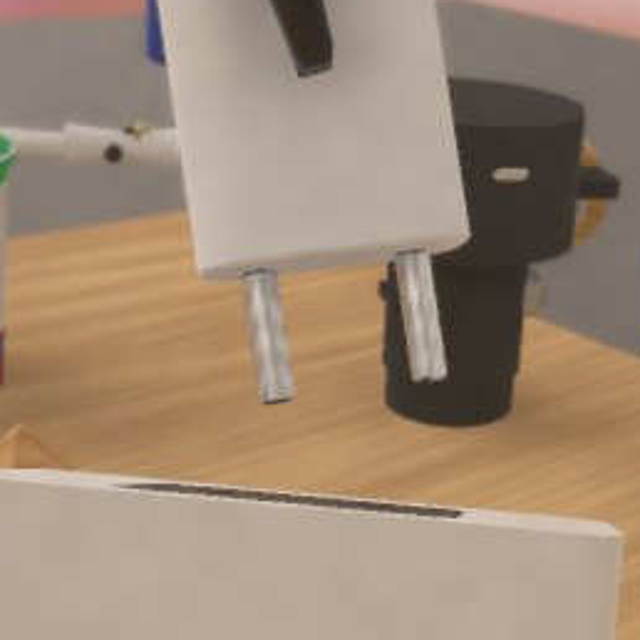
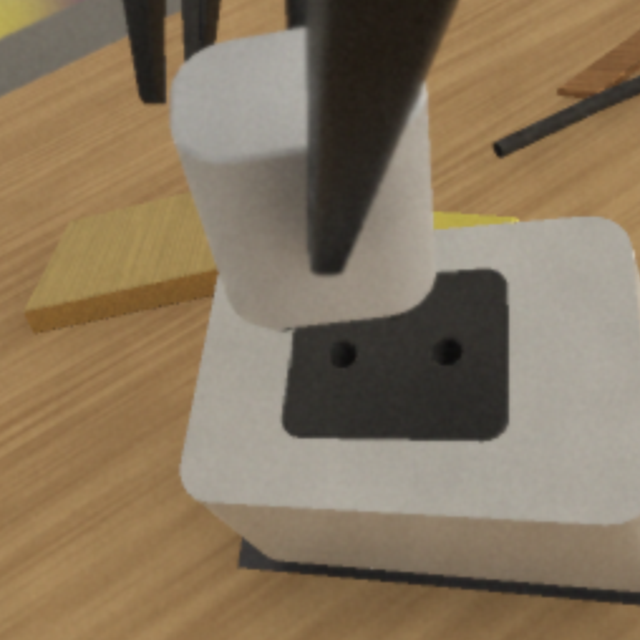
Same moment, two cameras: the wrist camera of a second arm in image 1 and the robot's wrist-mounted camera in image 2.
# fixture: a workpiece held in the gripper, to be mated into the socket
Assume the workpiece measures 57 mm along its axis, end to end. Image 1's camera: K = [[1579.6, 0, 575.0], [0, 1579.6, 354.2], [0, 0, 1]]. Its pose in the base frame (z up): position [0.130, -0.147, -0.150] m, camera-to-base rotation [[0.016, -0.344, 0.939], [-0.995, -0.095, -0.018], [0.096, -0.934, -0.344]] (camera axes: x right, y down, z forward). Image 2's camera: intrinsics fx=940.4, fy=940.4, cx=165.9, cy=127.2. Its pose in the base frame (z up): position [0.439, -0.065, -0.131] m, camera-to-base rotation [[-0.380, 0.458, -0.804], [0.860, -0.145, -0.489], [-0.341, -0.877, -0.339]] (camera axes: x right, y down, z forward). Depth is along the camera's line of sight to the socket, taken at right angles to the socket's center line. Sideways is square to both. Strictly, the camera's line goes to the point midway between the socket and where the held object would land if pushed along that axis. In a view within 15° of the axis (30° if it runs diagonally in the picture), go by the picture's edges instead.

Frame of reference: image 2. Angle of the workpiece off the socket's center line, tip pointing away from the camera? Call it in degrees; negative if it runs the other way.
6

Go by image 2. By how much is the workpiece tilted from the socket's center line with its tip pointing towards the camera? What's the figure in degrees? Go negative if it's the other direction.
-6

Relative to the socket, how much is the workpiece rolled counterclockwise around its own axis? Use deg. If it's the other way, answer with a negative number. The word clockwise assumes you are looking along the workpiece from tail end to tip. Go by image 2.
13

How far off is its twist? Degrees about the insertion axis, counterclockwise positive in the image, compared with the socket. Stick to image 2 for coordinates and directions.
+13

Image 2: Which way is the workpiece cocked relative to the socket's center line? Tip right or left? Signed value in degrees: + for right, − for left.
-13

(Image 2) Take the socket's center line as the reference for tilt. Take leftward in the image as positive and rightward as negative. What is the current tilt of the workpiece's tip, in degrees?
13°

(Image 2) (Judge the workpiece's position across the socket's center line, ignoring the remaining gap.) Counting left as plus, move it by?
-4.4 mm

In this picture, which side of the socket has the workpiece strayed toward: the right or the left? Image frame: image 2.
It has strayed toward the left.

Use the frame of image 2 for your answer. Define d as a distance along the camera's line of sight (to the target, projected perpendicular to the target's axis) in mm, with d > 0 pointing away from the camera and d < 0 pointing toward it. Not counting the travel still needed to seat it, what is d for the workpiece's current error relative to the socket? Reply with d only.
3.2

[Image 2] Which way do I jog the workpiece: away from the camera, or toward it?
toward
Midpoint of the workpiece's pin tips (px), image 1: (355, 391)
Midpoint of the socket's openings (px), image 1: (299, 499)
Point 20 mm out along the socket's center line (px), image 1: (316, 338)
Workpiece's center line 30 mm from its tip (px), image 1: (319, 152)
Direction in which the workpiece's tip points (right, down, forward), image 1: [0.15, 0.99, -0.01]
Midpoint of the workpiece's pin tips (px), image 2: (337, 316)
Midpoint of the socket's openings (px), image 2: (392, 352)
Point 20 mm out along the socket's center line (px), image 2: (355, 297)
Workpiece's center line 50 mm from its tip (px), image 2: (299, 121)
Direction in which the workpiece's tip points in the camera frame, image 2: [0.23, 0.67, 0.70]
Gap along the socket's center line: 13.8 mm
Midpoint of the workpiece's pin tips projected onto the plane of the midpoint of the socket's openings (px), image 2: (363, 353)
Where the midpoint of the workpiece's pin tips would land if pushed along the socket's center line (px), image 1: (343, 503)

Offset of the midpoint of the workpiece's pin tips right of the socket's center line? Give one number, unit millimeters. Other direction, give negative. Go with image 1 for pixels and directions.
5.4
